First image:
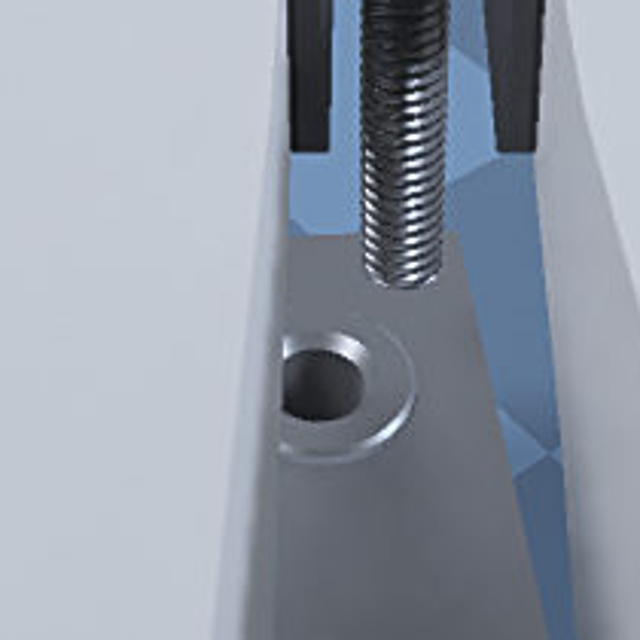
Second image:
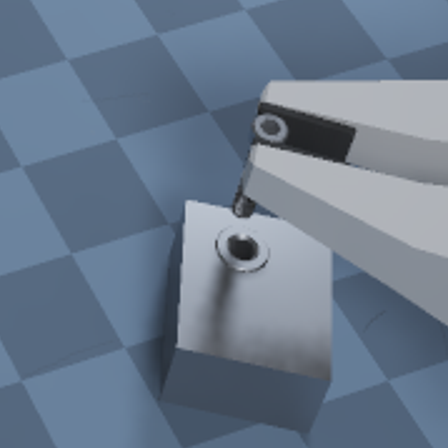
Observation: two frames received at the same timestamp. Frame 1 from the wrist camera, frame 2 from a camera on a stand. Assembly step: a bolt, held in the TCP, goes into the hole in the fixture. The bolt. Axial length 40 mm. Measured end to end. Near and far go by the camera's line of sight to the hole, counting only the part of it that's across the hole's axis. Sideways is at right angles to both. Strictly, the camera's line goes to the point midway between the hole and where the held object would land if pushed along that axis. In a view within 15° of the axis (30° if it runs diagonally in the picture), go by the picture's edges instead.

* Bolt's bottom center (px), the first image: (401, 264)
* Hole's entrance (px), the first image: (318, 375)
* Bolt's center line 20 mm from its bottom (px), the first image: (404, 37)
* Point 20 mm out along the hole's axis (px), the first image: (330, 161)
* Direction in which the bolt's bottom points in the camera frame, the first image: [0.00, 0.86, 0.50]
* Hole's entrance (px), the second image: (242, 247)
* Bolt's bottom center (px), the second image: (241, 210)
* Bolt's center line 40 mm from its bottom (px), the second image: (270, 127)
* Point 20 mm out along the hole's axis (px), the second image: (257, 205)
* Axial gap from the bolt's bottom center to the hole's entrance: 8.5 mm
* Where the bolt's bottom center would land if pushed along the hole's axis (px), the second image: (235, 228)
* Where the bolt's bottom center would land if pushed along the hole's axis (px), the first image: (394, 350)

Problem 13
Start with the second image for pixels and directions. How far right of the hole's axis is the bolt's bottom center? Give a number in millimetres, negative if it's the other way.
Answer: -3.3

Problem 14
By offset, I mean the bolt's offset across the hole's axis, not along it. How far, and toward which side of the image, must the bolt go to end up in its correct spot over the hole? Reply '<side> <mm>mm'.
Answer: right 3.3mm

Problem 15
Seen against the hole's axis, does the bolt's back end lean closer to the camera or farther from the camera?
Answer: Closer

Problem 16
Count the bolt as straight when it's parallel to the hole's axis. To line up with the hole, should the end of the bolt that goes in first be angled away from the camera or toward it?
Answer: toward

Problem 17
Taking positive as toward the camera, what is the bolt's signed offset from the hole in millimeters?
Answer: -5.2 mm

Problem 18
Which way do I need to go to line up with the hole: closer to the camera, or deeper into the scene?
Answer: Closer to the camera.

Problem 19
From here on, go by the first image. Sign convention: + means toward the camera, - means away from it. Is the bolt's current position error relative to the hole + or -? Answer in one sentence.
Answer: The error is -.

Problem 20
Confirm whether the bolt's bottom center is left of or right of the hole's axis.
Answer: Right

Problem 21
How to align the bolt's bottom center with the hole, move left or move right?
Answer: Left
